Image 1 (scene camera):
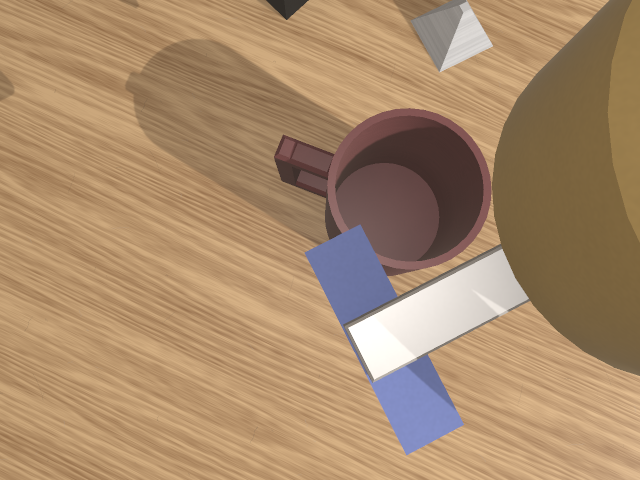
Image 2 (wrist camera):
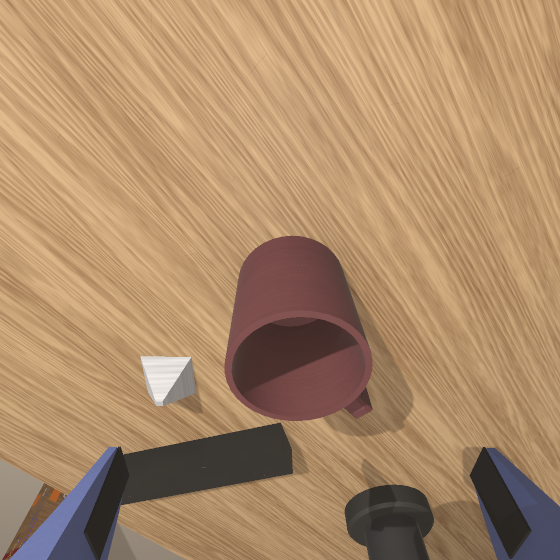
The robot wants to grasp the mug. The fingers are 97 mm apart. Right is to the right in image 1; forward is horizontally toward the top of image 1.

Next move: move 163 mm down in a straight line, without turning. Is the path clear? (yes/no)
no
